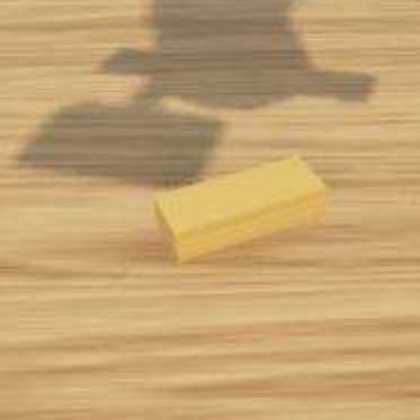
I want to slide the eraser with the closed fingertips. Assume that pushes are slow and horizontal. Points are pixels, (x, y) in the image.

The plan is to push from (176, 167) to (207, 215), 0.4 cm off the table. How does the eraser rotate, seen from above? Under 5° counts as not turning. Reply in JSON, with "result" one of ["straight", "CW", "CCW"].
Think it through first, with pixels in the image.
In the image, it goes mostly down.
The center of mass is at (241, 205). Projected to the push's height, it's at (242, 209).
The push's line passes left of the center of mass.
Pushing down, left of the center of mass, turns it counterclockwise.
Answer: {"result": "CCW"}
